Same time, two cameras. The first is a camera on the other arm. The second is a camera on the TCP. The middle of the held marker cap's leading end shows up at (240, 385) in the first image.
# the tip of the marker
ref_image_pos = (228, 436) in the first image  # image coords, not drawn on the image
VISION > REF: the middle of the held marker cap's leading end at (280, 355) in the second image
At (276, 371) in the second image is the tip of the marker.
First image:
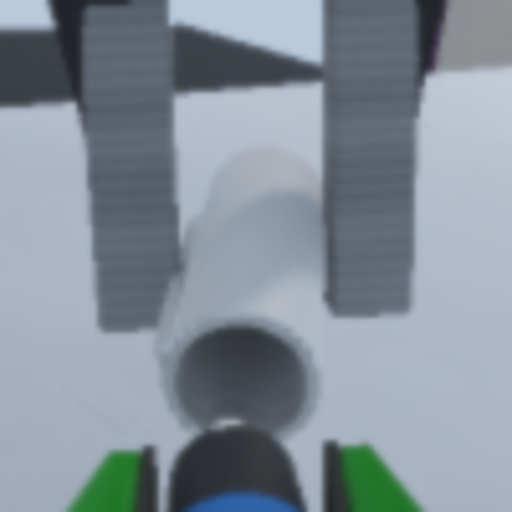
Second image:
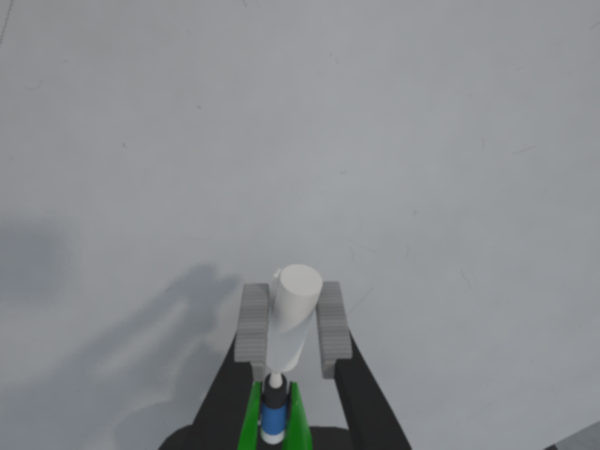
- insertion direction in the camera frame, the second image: [-0.07, 0.84, 0.55]
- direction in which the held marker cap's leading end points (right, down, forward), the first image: [-0.06, 0.47, -0.88]
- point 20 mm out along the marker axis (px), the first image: (220, 348)
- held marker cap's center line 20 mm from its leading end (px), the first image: (253, 296)
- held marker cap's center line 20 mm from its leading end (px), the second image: (288, 327)
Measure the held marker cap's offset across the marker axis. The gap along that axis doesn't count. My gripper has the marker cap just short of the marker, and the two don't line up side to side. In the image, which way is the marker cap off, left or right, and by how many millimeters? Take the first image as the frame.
Right, 1.6 mm
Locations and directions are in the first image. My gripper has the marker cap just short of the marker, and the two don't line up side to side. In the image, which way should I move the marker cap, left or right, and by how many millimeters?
Left, 1.6 mm
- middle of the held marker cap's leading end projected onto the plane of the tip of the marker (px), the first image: (246, 436)
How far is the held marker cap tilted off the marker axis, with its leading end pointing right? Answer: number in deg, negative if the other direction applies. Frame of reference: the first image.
-7.2
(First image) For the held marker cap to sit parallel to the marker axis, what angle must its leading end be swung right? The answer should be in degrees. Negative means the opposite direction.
+7.2
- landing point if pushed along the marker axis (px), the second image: (279, 371)
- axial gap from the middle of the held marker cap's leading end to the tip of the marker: 1.08 cm
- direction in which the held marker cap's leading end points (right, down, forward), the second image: [-0.19, 0.78, 0.59]
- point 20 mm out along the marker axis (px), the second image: (277, 341)
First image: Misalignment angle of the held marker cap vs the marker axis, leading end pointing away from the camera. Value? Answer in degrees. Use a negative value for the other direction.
+3.7
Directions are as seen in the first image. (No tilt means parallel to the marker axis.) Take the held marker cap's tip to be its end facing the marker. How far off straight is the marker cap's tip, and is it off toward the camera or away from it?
3.7°, away from the camera
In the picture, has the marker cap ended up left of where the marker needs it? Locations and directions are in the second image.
No
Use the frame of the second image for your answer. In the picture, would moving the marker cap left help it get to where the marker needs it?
Yes
